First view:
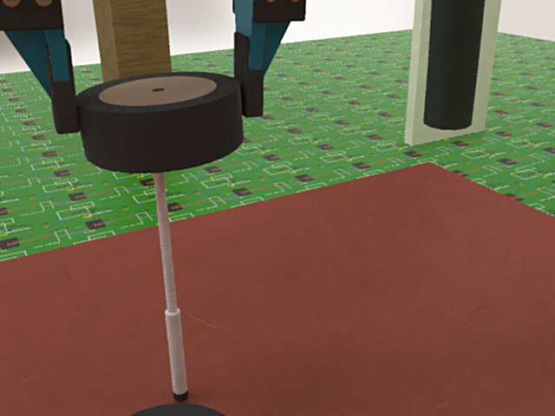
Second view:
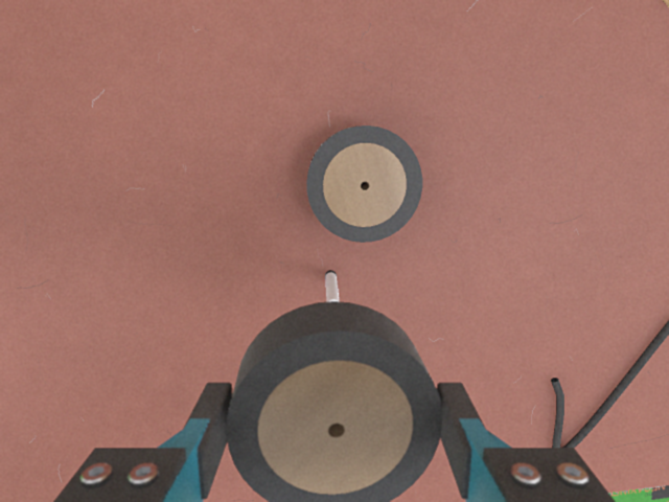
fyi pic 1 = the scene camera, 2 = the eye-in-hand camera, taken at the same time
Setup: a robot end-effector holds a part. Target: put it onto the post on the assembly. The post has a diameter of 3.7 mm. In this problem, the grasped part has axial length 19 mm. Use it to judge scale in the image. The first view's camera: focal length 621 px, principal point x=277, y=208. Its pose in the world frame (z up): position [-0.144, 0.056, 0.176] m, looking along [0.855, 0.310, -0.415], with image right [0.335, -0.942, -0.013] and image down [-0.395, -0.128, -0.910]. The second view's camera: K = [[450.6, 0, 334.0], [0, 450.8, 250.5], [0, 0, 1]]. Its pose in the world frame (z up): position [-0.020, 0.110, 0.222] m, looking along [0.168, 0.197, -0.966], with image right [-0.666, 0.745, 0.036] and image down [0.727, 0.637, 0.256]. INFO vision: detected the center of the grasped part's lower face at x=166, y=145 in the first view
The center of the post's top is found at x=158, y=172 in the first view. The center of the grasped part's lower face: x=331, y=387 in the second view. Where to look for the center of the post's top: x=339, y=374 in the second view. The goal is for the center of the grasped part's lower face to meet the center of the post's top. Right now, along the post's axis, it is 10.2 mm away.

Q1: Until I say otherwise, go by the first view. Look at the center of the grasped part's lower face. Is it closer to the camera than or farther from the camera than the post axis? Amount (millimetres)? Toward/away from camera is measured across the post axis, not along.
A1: 1.5 mm closer
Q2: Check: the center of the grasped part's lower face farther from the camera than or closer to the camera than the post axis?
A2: closer
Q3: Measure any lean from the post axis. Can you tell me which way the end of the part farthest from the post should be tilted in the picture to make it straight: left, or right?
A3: Right
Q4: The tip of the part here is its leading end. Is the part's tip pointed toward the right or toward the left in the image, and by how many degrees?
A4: Toward the right, 2°
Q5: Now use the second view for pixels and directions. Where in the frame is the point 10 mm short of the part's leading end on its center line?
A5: x=333, y=408
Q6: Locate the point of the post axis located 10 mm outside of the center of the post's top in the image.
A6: x=341, y=392
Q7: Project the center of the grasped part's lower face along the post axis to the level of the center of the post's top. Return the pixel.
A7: x=330, y=368
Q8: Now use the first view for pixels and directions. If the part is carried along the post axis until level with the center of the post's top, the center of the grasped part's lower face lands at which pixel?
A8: x=168, y=173
